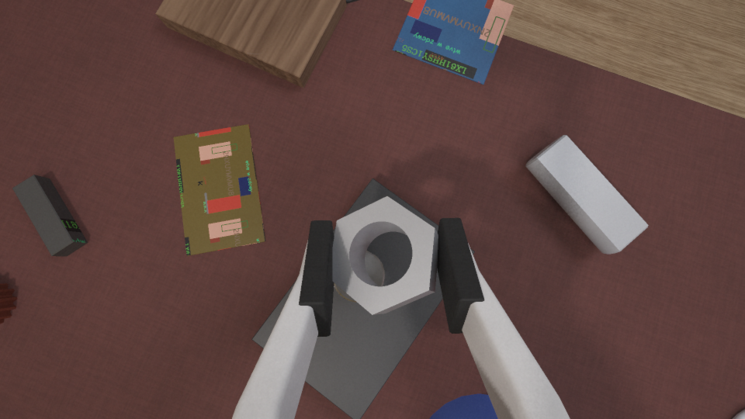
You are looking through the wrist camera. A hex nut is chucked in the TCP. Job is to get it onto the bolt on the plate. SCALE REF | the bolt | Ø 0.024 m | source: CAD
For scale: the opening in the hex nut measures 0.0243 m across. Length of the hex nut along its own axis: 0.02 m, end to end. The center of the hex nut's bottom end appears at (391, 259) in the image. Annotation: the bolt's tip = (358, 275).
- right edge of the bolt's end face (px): (383, 275)
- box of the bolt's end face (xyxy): [333, 251, 383, 301]
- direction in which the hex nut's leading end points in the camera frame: [0.27, 0.25, 0.93]
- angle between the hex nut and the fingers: 60°
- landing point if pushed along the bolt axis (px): (391, 259)
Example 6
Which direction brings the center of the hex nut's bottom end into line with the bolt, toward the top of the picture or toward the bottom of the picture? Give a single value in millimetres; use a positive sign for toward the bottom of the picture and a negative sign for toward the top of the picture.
+7
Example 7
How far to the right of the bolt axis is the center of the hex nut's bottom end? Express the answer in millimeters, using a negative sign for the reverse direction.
+14
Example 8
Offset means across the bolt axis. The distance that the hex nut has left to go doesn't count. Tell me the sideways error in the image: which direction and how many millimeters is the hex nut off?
Right, 14 mm
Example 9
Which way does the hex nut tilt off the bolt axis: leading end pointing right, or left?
right
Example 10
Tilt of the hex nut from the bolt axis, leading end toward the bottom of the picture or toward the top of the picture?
down
